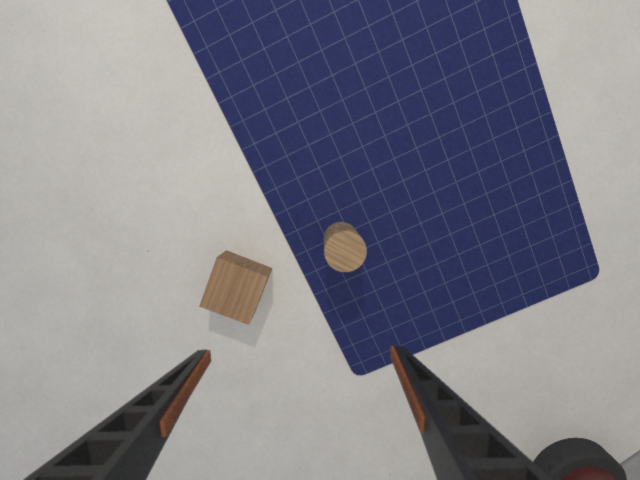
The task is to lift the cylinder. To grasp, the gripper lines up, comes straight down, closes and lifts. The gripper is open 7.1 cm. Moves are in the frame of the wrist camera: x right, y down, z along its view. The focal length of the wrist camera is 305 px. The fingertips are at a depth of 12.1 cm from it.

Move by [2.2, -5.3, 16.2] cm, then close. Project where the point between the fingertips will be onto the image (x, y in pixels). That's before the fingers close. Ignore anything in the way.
[335, 231]

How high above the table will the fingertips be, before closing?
0.4 cm

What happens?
It's held firmly, and lifts cleanly.

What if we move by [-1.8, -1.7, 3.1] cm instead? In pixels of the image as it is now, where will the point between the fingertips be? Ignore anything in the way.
[267, 295]

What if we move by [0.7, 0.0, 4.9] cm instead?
[318, 320]
